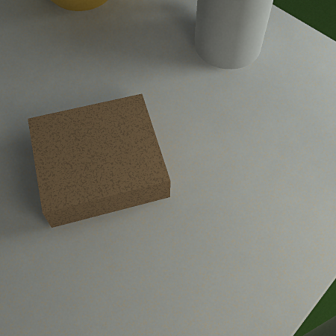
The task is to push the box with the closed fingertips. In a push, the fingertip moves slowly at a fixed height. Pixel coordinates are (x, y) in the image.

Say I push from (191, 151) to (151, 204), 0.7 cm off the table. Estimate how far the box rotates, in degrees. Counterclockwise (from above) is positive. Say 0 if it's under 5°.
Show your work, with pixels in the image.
In the image, it goes mostly down.
The center of mass is at (98, 157). Projected to the push's height, it's at (100, 163).
The push's line passes right of the center of mass.
Pushing down, right of the center of mass, turns it clockwise.
Answer: -23
